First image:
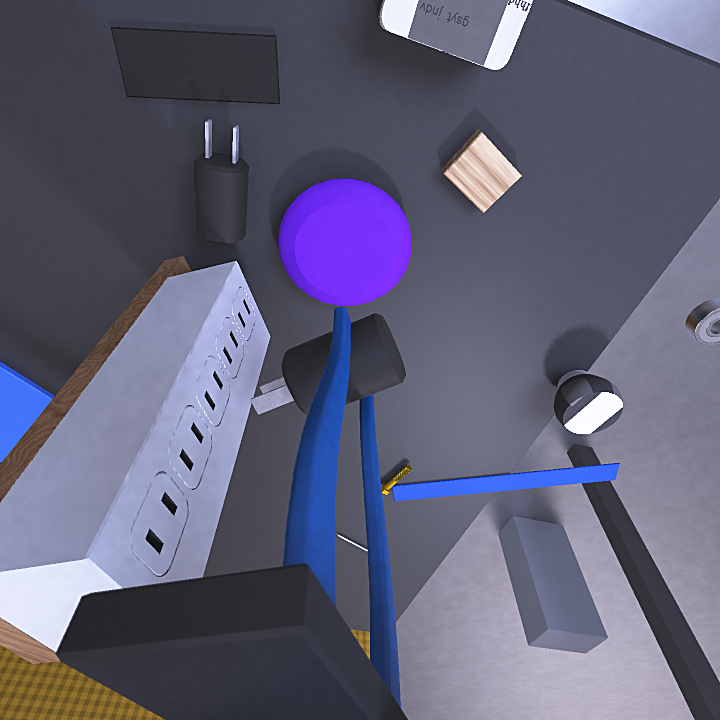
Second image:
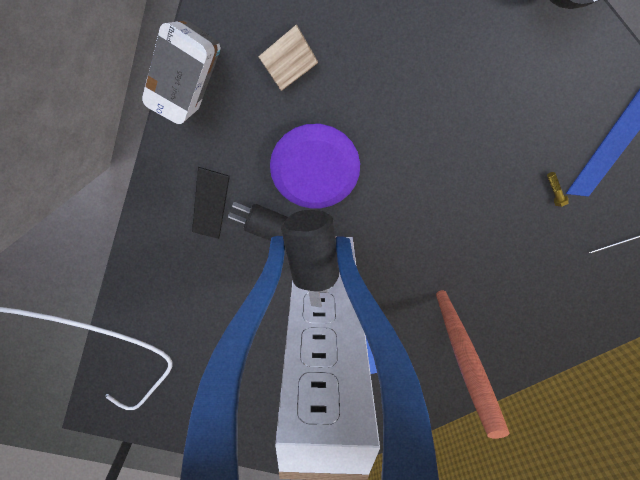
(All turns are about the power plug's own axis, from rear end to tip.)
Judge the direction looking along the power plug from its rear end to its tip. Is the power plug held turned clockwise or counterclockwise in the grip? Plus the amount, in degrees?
clockwise, 20.9°
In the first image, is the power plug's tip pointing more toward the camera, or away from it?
away
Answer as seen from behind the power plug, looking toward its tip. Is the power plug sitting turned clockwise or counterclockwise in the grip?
clockwise
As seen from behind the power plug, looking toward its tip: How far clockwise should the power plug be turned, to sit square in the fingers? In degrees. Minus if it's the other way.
-20.9
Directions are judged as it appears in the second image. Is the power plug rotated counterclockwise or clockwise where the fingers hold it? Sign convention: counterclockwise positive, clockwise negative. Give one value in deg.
-20.9
